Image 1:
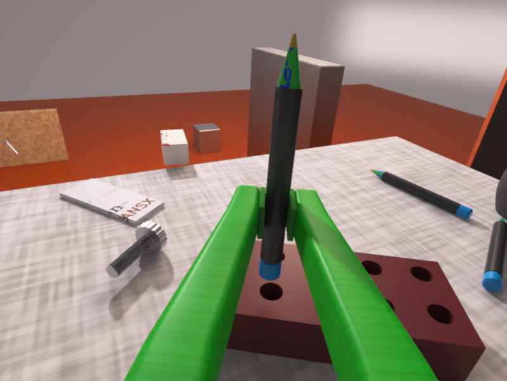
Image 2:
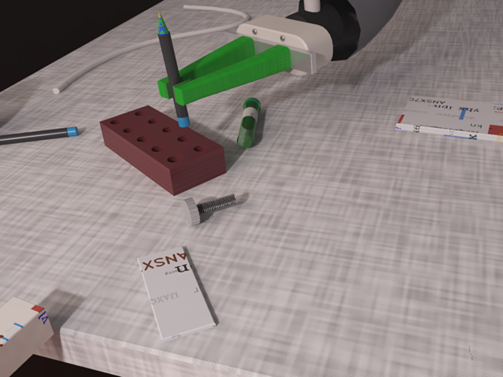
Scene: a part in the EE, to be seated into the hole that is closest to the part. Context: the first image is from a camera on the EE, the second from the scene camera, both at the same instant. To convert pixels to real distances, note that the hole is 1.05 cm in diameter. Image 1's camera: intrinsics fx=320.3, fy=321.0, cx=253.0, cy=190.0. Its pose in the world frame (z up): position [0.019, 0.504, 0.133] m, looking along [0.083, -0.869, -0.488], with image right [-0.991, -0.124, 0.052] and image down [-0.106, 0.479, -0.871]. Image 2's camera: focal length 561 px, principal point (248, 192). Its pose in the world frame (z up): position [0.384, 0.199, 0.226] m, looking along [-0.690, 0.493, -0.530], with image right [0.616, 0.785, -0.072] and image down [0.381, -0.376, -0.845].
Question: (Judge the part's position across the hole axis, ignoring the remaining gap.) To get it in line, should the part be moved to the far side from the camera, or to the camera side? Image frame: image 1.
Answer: To the far side from the camera, 2 mm.
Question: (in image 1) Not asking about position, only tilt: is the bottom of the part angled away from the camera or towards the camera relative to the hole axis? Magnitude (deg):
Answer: Towards, 5°
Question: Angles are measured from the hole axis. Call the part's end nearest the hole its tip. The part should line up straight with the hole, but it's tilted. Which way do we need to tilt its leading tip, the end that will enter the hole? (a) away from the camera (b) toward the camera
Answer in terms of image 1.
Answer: a
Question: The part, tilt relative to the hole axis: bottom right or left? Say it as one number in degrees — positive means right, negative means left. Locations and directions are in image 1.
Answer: 0
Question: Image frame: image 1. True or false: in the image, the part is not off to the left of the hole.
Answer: False
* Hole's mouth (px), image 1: (271, 291)
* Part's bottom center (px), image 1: (269, 275)
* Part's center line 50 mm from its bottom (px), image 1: (280, 164)
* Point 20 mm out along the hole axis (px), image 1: (275, 256)
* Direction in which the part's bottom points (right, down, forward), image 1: [-0.06, 0.91, 0.41]
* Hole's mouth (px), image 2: (183, 138)
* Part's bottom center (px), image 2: (185, 125)
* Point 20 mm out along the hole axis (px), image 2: (180, 116)
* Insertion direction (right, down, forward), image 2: [0.07, 0.84, 0.53]
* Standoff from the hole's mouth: 12 mm
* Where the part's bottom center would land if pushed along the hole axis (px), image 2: (186, 138)
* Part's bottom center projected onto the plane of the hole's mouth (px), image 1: (267, 294)
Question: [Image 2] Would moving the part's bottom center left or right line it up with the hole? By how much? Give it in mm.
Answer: Left, 3 mm
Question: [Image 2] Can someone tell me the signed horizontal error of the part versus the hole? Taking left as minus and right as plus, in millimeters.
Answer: +3 mm
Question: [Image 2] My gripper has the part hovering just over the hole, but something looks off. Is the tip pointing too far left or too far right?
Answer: Too far right.
